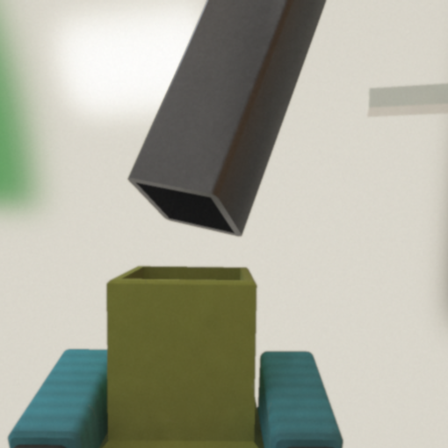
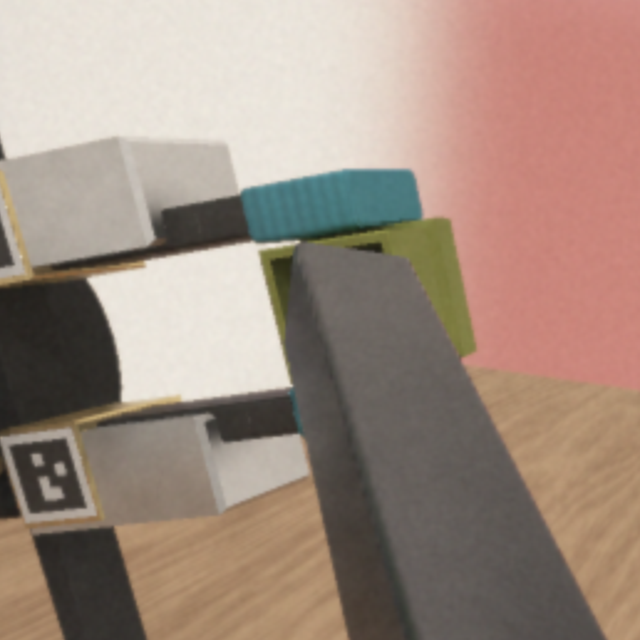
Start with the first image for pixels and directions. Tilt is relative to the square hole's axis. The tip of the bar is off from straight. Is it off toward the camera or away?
toward

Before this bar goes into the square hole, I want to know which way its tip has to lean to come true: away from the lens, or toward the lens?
Away from the lens

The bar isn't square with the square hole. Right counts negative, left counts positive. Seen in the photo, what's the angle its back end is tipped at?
-20.3°

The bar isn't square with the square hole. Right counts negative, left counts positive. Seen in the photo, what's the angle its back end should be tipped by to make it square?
20.3°

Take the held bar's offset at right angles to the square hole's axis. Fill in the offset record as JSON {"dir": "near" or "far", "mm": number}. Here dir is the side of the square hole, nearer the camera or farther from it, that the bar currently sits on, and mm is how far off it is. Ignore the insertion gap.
{"dir": "far", "mm": 4.4}

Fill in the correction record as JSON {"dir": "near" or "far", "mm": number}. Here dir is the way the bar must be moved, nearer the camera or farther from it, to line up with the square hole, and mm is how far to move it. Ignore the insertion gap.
{"dir": "near", "mm": 4.4}

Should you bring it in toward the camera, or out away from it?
In toward the camera
